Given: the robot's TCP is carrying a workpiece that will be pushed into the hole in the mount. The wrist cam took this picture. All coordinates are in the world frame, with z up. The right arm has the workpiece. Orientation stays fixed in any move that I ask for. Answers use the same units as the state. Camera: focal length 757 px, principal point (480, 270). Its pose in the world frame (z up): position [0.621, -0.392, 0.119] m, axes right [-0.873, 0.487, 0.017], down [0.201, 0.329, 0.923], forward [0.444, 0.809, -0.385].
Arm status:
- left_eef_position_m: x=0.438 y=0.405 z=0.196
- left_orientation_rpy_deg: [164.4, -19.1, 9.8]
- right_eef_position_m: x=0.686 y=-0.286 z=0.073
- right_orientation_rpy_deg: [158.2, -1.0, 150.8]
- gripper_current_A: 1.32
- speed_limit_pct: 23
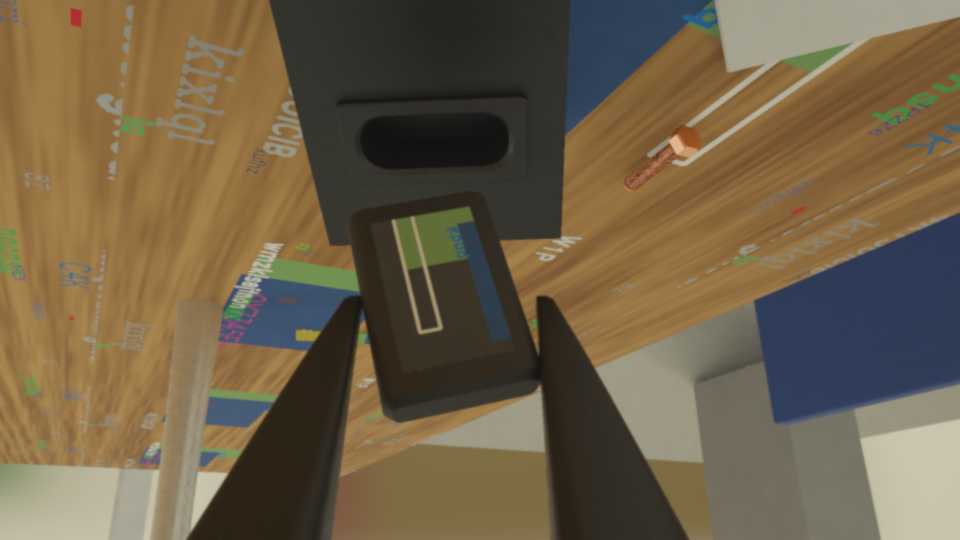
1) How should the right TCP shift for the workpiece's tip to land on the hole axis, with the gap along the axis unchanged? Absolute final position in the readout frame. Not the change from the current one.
x=0.684 y=-0.284 z=0.073
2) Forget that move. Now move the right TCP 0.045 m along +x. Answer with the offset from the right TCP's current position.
x=0.045 y=0.000 z=0.000
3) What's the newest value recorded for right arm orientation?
[158.2, -1.0, 150.8]
